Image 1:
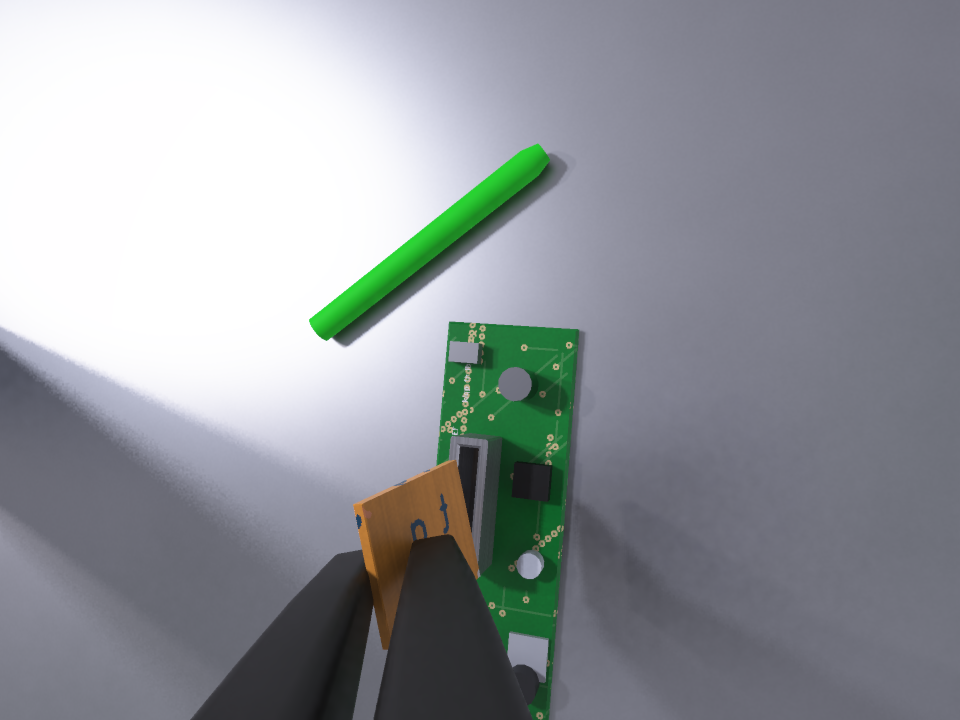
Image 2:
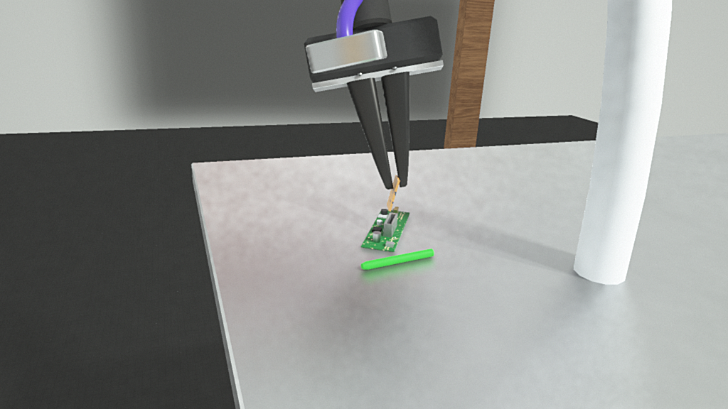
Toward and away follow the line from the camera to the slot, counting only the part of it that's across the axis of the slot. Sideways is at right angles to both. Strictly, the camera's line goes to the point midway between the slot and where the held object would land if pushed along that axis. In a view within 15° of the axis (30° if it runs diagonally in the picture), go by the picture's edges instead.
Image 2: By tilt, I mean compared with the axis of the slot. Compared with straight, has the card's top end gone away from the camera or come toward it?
Away
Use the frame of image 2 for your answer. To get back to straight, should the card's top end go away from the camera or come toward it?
Toward
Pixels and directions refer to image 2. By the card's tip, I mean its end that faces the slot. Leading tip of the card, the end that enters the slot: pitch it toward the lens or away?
Away
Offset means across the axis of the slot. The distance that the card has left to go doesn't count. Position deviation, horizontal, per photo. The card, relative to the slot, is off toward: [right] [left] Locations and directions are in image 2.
Left
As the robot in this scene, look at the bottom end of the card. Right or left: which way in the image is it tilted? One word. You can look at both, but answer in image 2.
left
